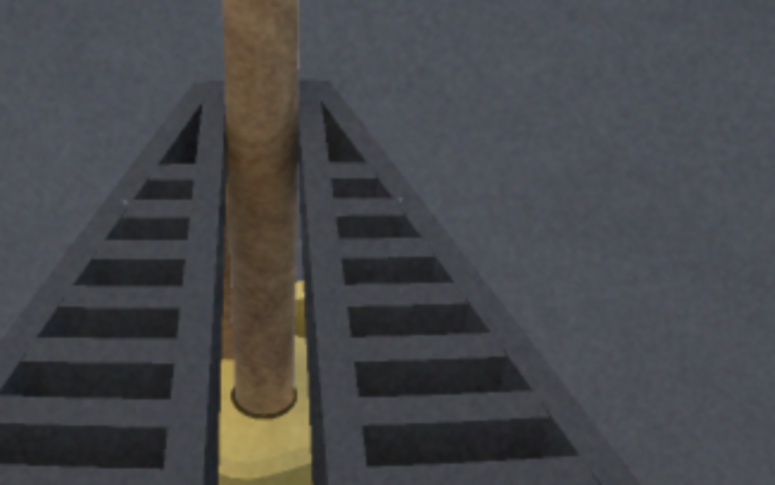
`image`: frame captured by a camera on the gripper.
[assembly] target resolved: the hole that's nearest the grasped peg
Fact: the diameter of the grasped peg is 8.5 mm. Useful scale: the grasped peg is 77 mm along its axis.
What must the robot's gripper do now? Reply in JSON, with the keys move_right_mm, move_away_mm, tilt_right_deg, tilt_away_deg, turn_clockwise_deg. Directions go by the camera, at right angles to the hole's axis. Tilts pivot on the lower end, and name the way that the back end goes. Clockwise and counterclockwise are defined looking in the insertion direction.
{"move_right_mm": -0.1, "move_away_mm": -0.4, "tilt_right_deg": 0, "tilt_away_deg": 0, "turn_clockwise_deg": 0}
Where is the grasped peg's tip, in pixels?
(264,392)
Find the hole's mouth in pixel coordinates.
(264,395)
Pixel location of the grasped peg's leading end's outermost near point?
(264,414)
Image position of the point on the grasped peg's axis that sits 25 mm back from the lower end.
(263,261)
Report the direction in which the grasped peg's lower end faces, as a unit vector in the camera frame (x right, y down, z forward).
[0.00, 0.85, 0.53]
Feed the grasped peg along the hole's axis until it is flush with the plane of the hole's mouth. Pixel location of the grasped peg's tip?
(264,393)
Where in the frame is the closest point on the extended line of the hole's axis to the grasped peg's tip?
(264,394)
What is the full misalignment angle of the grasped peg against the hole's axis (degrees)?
0°
